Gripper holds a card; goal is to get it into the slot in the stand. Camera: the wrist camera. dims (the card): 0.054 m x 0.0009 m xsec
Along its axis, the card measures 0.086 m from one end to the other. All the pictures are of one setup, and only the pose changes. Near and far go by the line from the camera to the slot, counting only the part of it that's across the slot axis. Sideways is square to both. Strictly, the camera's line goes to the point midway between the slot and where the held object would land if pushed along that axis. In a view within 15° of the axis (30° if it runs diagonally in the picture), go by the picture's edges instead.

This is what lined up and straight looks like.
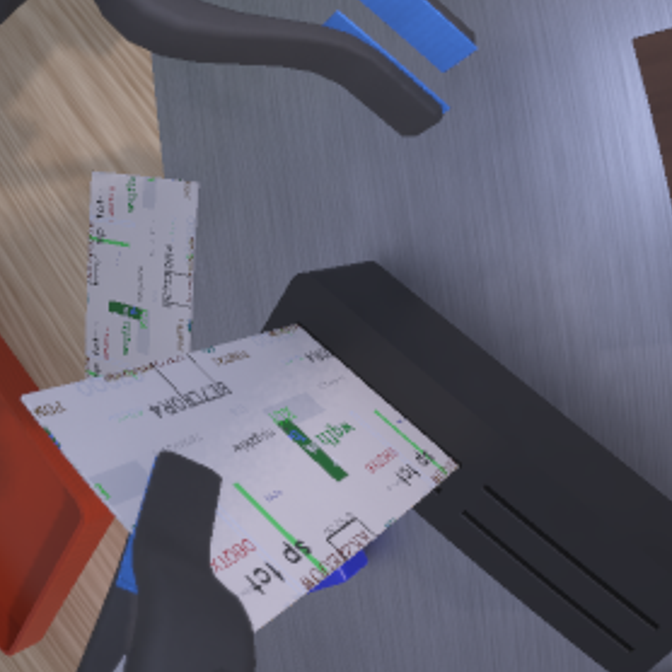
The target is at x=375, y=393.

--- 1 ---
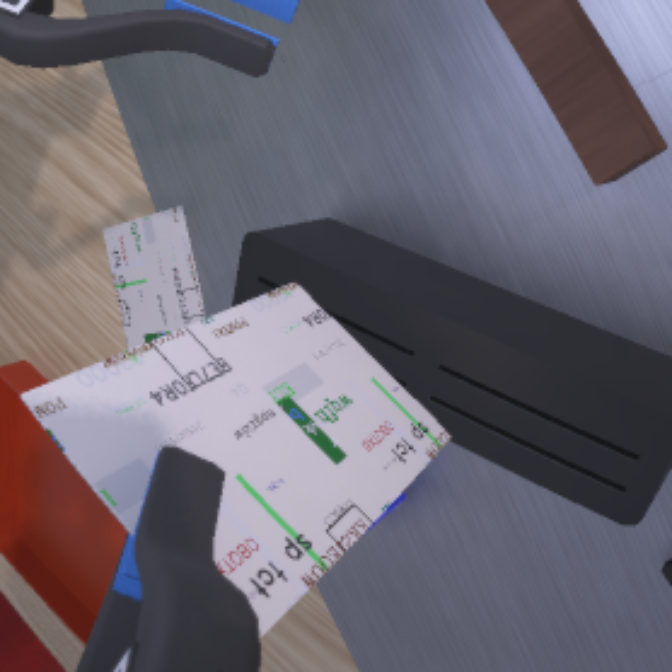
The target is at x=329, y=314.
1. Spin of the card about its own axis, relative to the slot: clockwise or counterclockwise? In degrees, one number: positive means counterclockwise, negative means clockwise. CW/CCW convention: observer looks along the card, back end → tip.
-25
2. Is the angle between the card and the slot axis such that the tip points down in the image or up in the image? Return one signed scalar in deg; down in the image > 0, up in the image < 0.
-5

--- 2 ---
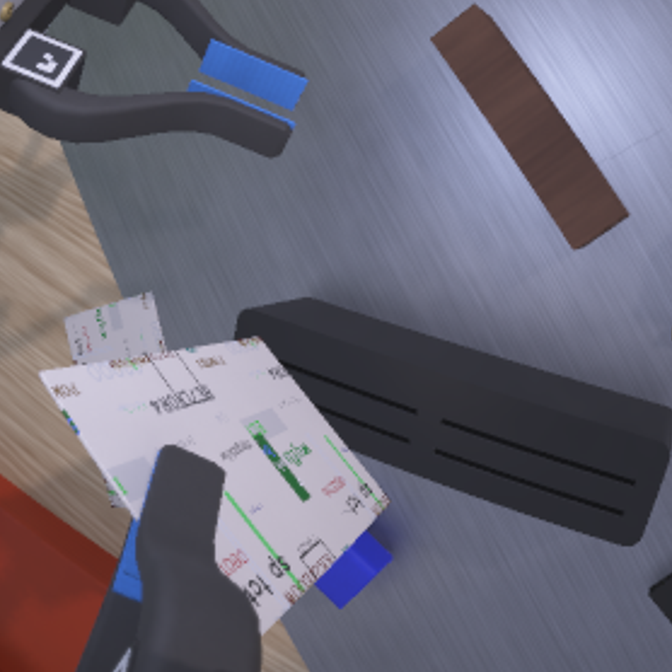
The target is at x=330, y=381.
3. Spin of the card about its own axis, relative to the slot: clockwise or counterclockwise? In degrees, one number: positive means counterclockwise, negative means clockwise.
-34
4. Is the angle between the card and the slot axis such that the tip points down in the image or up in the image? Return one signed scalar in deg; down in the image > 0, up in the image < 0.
0

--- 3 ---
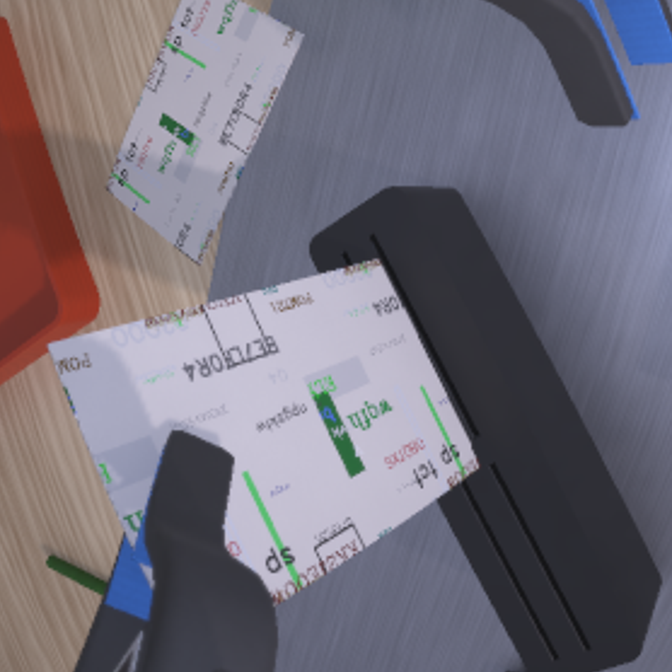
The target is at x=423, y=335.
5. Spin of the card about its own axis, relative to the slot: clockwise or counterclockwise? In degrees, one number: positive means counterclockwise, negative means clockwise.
-1

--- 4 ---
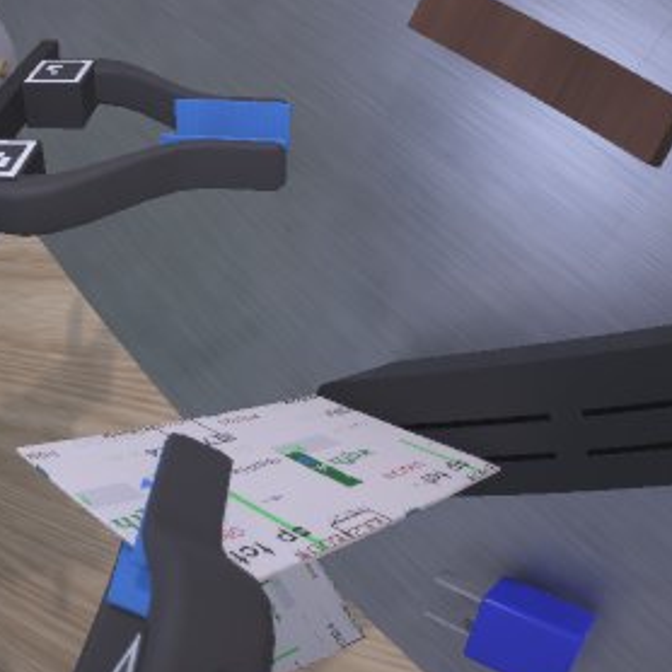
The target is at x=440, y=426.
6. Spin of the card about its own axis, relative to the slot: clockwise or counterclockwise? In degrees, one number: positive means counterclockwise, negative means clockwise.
-21
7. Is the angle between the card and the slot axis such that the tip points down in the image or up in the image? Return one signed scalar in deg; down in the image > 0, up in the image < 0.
+5

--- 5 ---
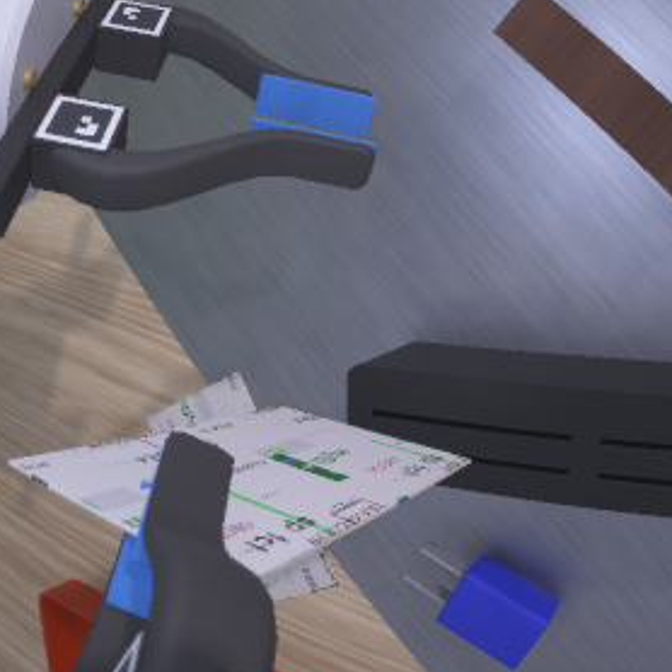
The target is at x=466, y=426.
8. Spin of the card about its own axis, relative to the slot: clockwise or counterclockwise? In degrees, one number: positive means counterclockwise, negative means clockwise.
-6
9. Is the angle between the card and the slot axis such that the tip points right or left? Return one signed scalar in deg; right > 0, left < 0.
+1

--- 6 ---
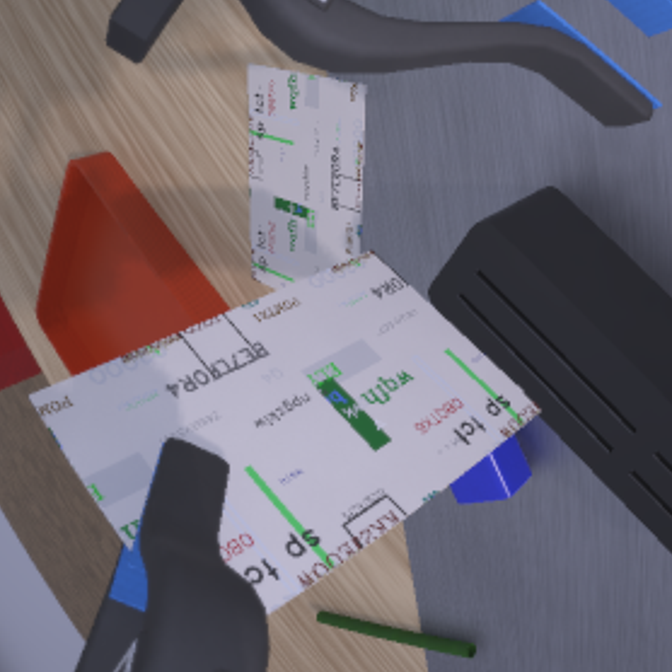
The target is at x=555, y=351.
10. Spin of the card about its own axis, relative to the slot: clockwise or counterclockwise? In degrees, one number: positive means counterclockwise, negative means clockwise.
+7
